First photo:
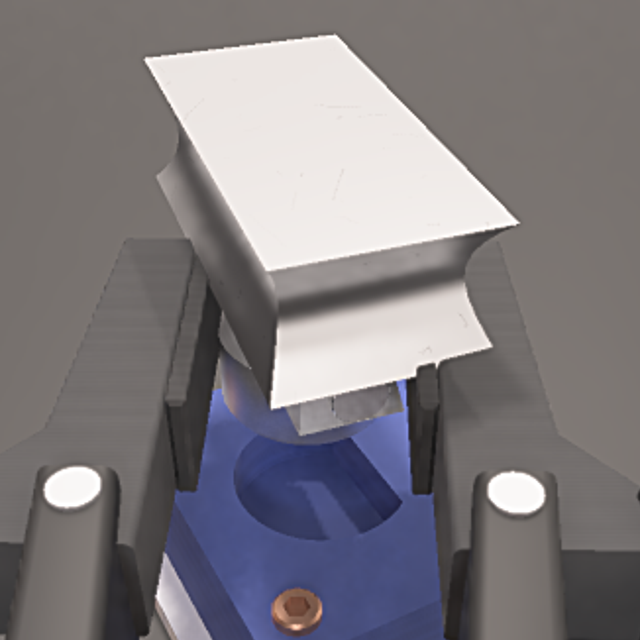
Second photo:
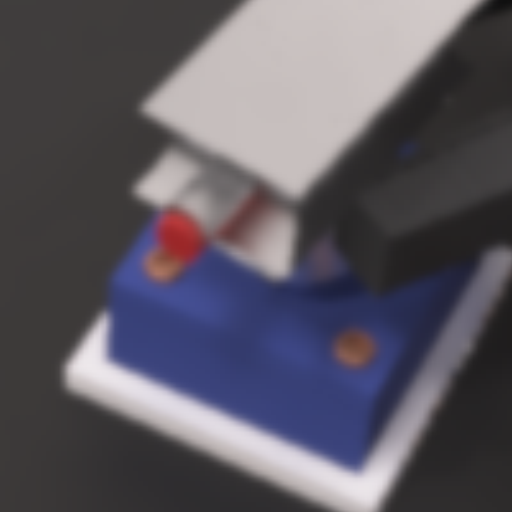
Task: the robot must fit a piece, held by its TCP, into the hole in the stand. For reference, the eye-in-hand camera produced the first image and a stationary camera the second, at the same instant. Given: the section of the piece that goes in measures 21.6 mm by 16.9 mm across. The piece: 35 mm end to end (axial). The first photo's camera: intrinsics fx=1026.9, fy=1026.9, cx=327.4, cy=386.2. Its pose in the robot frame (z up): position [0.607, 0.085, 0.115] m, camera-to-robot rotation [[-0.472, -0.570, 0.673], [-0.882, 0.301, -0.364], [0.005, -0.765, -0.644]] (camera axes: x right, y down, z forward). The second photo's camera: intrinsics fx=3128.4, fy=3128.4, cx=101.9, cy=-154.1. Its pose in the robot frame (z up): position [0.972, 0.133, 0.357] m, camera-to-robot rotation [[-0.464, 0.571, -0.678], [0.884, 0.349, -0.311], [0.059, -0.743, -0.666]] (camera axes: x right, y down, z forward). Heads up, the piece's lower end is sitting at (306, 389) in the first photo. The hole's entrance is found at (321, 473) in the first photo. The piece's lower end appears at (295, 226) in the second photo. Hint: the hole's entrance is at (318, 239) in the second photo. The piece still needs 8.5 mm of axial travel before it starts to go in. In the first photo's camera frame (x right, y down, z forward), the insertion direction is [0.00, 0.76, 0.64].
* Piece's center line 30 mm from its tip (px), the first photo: (307, 177)
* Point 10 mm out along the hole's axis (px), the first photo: (321, 415)
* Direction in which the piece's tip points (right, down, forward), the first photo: [-0.01, 0.77, 0.64]
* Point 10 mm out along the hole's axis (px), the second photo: (325, 192)
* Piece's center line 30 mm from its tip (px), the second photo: (316, 75)
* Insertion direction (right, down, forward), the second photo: [-0.06, 0.74, 0.67]
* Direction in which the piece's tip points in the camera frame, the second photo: [-0.05, 0.75, 0.66]
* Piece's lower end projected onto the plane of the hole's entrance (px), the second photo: (289, 266)
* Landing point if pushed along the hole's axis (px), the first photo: (307, 438)

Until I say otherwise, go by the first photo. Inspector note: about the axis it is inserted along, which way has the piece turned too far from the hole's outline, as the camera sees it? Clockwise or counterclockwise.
clockwise

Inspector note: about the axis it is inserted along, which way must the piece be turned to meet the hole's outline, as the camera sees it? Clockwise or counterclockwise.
counterclockwise

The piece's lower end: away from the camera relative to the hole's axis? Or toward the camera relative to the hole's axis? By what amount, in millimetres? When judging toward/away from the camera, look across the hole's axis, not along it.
Away, 6.5 mm

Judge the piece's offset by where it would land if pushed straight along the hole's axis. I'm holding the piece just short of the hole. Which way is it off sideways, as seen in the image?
Left.

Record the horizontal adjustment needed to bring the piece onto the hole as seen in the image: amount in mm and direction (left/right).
1.8 mm right

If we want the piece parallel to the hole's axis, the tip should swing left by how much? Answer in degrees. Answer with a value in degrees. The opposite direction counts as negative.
-0.6

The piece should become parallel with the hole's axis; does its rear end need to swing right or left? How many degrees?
Left, 0.6°
